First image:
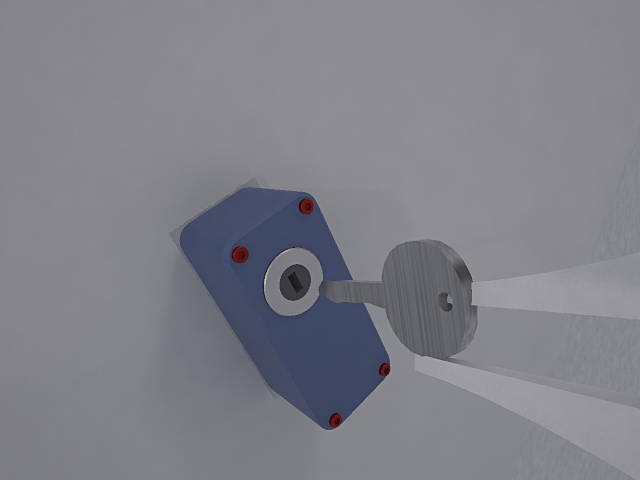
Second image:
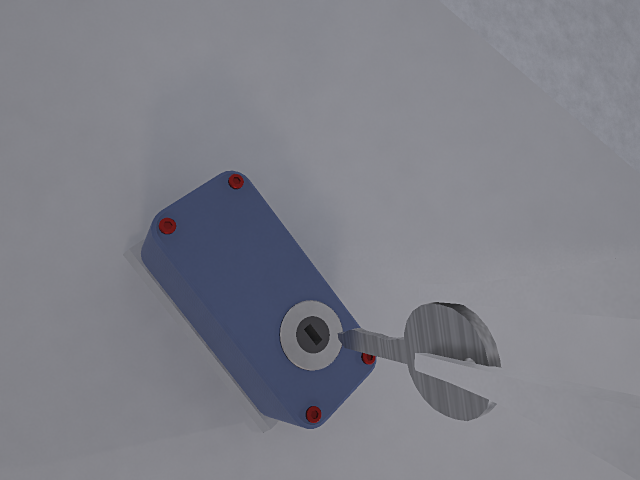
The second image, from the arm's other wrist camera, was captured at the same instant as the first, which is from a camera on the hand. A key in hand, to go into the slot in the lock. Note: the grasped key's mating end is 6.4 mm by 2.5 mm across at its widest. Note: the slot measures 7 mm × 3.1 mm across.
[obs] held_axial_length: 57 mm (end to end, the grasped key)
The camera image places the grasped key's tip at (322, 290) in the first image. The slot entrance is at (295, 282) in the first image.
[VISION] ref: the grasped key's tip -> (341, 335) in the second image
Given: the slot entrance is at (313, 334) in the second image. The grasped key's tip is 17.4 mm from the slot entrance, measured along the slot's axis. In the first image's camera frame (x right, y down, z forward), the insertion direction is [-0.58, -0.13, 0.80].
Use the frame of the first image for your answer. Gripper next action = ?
Tilt the key's back end 8° down in the image and 8° away from the camera, pivoting on its tip. Twist it 27° counterclockwise, as seen from its back end. Shift the key 0.7 mm down in the image and 2.0 mm away from the camera. Then slide it straight in.
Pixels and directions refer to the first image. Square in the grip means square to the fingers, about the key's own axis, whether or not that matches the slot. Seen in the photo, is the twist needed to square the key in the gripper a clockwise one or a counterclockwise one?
It's a clockwise twist.
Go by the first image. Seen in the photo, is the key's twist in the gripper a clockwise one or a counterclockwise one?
It's a counterclockwise twist.
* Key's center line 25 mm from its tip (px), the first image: (372, 294)
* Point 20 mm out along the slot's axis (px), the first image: (331, 296)
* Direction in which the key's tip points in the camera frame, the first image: [-0.51, 0.05, 0.86]
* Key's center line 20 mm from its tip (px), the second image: (381, 344)
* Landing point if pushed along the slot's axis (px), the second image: (318, 338)
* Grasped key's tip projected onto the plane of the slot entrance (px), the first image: (291, 278)
